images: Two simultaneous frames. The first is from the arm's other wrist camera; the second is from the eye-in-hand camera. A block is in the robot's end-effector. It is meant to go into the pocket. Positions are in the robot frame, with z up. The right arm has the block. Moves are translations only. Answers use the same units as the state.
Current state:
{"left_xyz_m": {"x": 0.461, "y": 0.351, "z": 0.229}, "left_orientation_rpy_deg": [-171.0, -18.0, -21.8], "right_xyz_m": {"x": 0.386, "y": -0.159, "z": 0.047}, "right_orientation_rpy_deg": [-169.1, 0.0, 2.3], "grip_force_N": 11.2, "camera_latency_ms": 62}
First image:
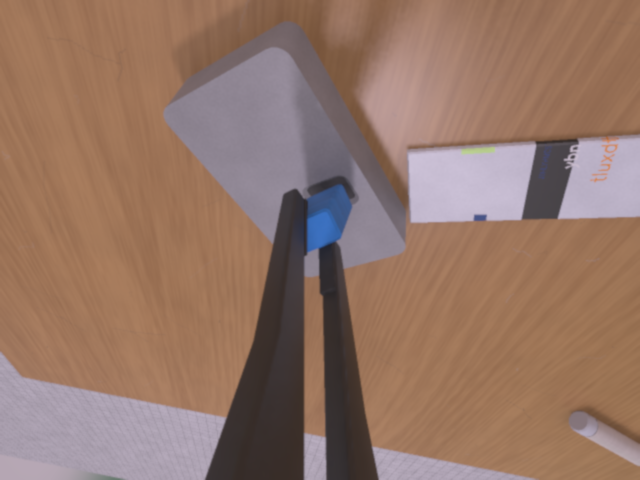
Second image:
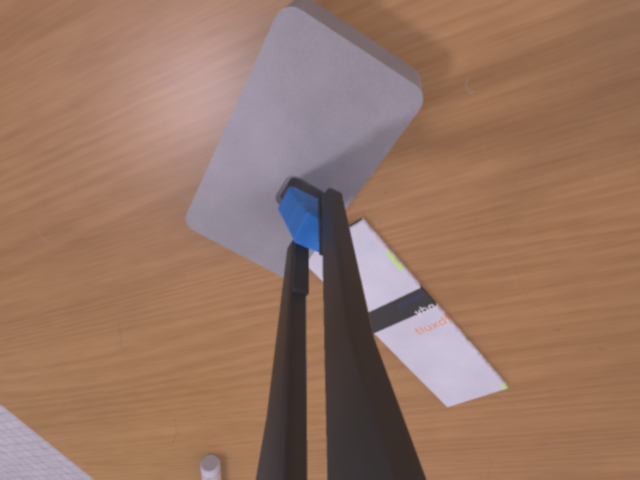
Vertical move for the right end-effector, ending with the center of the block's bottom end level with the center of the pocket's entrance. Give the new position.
{"x": 0.386, "y": -0.159, "z": 0.043}

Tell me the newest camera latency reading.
62 ms
